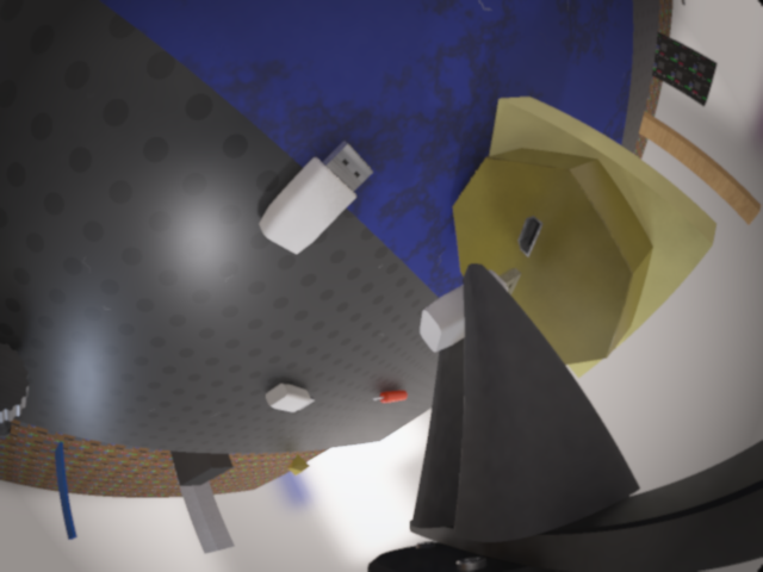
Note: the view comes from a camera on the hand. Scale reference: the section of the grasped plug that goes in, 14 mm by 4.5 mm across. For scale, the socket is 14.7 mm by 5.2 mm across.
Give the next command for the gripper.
Move the grasped plug 10.6 mm up in the image and 7.3 mm closer to the camera. Then guide it straight in.
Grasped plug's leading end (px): x=511, y=282
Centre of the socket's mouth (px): x=528, y=235
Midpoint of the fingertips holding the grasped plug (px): x=460, y=298
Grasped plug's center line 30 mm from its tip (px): x=444, y=323
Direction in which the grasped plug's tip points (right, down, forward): [0.87, -0.42, 0.26]
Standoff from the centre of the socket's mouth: 12.1 mm
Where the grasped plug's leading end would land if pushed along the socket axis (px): x=531, y=268
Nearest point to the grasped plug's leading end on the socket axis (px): x=507, y=247
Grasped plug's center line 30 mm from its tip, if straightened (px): x=444, y=323
